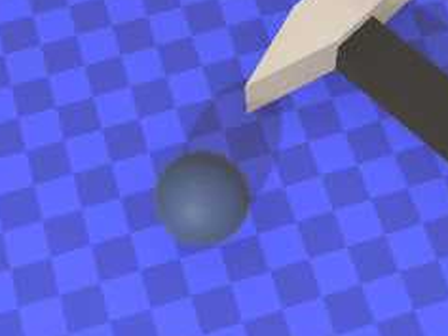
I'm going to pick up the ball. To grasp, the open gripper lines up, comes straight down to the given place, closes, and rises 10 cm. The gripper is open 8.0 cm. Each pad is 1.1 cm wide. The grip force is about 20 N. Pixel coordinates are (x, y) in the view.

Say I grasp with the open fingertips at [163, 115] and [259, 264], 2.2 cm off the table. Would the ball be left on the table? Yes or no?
No
